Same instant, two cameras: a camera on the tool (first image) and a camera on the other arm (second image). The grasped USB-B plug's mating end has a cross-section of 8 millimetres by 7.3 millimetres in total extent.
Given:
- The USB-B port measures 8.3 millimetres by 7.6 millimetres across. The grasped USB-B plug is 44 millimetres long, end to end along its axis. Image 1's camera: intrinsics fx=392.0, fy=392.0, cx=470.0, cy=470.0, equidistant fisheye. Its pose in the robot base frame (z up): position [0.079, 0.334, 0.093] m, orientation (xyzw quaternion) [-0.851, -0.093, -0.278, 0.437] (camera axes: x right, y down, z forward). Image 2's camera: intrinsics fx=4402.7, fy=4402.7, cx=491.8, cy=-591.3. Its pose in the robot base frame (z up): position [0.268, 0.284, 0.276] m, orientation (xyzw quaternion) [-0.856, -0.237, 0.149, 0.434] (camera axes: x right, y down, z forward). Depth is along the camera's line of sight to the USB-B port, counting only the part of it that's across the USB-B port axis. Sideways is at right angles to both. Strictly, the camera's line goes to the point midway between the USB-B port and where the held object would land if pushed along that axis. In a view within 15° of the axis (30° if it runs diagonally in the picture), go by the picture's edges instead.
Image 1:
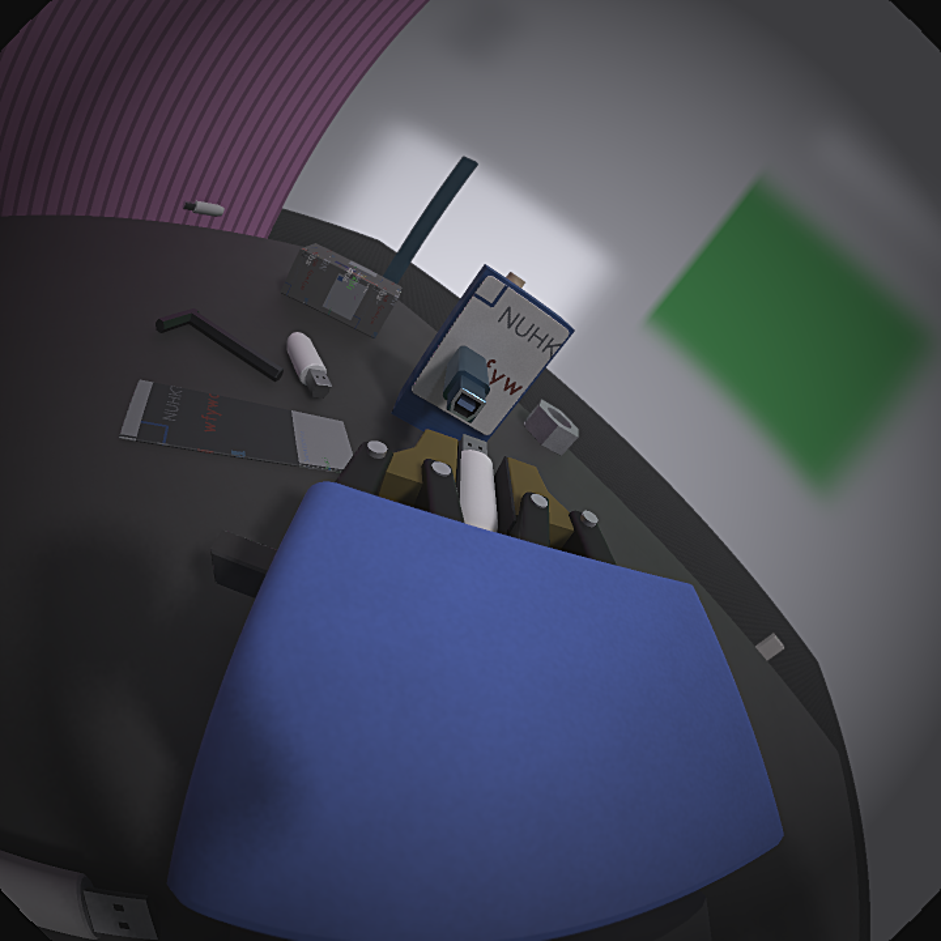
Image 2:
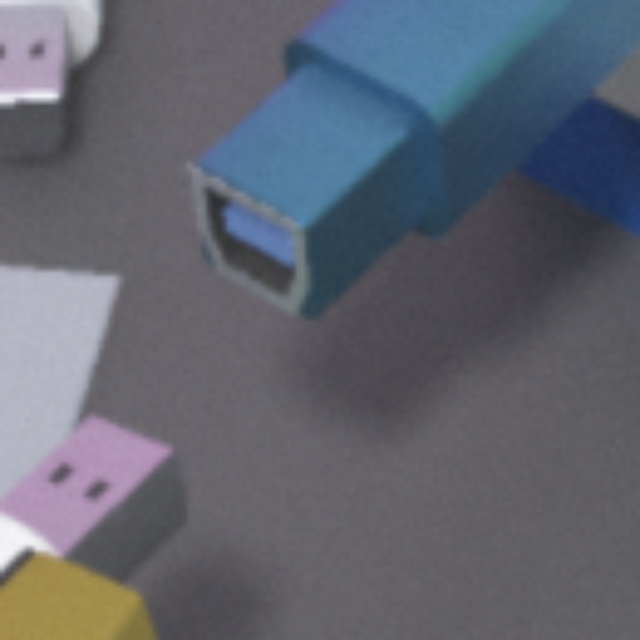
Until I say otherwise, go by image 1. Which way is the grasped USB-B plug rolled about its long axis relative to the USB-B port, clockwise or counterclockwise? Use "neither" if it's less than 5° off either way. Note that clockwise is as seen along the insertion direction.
Counterclockwise
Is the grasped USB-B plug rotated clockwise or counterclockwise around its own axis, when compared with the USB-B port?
Counterclockwise
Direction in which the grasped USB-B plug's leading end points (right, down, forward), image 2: [0.61, -0.48, 0.63]
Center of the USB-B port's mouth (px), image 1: x=466, y=406
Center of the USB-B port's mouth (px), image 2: x=251, y=244
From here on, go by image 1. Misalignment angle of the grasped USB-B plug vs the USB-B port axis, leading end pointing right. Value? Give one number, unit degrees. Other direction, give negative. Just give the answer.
0
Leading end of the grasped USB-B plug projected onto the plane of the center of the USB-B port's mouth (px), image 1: x=470, y=422
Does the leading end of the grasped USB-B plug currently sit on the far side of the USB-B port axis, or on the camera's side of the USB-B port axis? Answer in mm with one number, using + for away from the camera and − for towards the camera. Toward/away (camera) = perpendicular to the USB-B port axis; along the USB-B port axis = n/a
6.4
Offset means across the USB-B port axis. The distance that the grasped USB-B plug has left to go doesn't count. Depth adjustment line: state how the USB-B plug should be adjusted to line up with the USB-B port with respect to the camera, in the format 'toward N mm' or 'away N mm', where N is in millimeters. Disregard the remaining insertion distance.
toward 6.4 mm
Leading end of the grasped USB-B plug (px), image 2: x=146, y=469
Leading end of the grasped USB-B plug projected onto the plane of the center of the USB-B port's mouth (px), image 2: x=307, y=316
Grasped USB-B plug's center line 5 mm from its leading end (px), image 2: x=99, y=515
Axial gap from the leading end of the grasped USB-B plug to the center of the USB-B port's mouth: 17.6 mm
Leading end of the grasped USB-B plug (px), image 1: x=470, y=446
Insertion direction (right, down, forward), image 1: [0.00, -0.56, 0.83]
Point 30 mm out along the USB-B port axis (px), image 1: x=465, y=449
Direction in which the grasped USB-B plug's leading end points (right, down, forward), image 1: [0.00, -0.56, 0.83]
